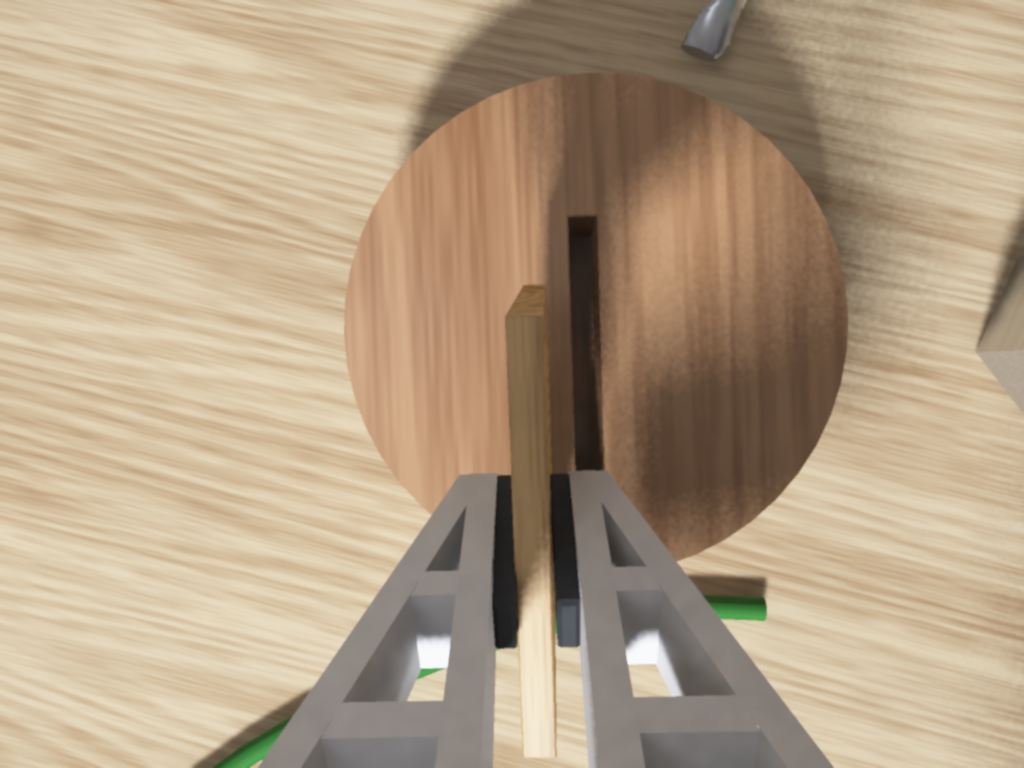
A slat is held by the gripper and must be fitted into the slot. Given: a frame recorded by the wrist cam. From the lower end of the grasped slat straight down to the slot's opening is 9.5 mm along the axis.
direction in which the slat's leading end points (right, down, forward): [0.05, -0.18, 0.98]
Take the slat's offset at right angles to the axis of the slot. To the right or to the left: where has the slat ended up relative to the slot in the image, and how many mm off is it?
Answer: To the left, 8.6 mm
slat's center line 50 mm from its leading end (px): (533, 531)
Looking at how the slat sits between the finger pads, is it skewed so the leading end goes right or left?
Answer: right
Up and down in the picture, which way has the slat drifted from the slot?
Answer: Down
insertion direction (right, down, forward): [0.05, -0.01, 1.00]
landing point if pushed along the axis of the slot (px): (540, 422)
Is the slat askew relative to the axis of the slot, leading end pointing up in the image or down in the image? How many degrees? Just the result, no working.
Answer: up, 9.8°
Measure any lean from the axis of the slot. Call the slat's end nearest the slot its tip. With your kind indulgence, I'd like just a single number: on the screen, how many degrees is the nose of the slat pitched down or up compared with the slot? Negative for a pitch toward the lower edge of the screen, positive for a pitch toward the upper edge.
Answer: +9.8°
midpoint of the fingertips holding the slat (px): (533, 493)
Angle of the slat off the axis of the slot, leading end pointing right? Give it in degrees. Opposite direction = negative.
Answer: -0.1
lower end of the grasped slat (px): (539, 426)
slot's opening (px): (586, 353)
